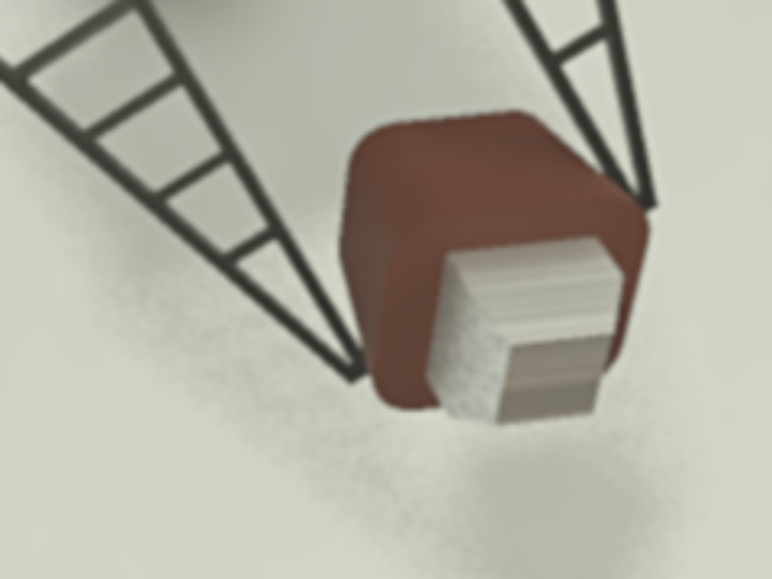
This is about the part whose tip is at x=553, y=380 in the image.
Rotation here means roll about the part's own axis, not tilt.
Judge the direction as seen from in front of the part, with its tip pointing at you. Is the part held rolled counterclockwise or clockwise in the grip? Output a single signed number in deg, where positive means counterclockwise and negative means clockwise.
-31.9
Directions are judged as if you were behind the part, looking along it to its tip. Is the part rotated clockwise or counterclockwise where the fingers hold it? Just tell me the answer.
Counterclockwise
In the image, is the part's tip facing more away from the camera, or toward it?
Toward
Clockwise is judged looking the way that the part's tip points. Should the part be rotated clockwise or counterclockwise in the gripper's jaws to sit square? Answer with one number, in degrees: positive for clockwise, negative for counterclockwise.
31.9
